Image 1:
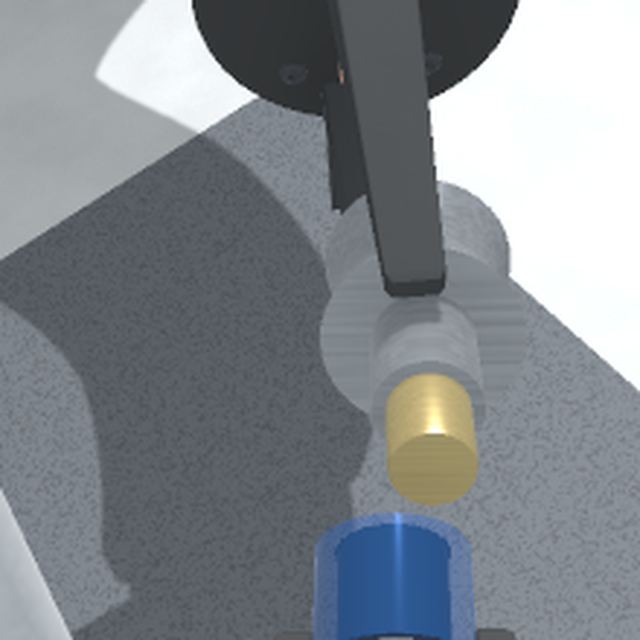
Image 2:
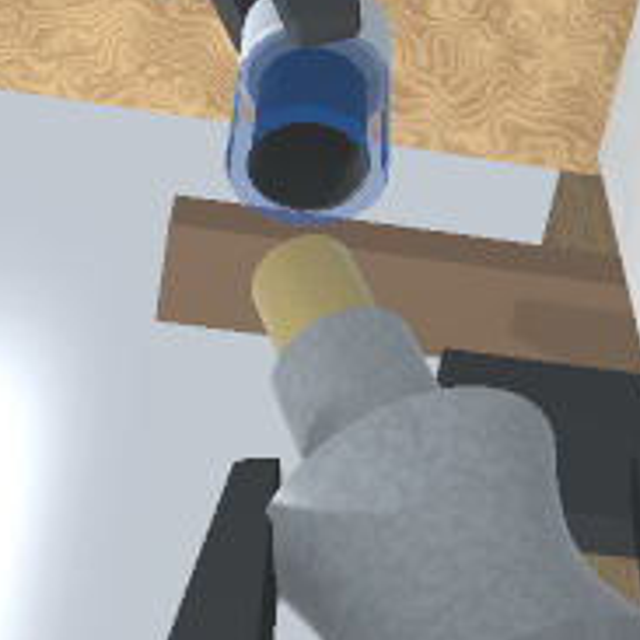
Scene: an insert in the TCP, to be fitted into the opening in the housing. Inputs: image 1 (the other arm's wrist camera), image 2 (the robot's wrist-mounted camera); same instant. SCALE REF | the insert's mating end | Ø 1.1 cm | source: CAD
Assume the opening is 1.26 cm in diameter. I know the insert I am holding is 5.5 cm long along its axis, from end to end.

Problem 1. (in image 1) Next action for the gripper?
Swing the insert's rear end 22 degrees to the near side, pivoting on its leading end. Move the insert 4.9 mm left. Then push it straight in.
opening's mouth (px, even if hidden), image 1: [393, 553]
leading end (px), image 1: [433, 469]
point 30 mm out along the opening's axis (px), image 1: [390, 345]
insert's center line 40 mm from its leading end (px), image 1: [421, 309]
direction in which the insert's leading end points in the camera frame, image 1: [0.01, 0.44, -0.90]
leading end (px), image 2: [300, 273]
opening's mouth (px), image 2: [307, 167]
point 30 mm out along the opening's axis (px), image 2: [289, 389]
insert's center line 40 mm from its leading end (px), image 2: [449, 587]
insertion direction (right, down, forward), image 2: [-0.01, -0.58, 0.82]
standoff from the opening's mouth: 10.8 mm
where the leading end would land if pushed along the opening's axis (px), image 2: [305, 200]
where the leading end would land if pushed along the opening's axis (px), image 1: [436, 550]
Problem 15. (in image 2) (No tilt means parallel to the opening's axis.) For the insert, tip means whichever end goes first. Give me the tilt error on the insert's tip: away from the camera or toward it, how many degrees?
Away from the camera, 3°
